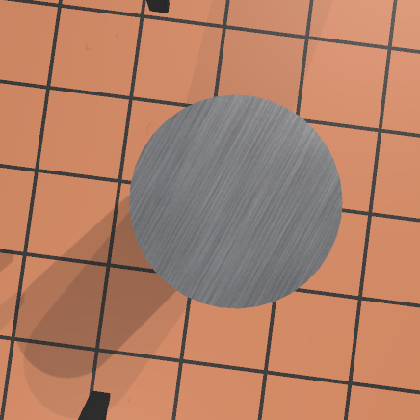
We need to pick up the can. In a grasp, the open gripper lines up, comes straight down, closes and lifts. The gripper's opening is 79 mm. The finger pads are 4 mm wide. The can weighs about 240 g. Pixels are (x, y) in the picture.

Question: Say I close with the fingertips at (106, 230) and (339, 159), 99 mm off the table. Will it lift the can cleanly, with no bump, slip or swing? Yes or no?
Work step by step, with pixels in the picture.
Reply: Way in: clear.
The fingers overlap it by 35 mm from their tips.
Width at the pads: 52 mm
Once gripped, the pads press on it head-on.
Weight: about 240 g
Center of mass: (222, 187), 1 mm horizontally from the middle of where it's gripped
The pads can hold that.
Answer: Yes
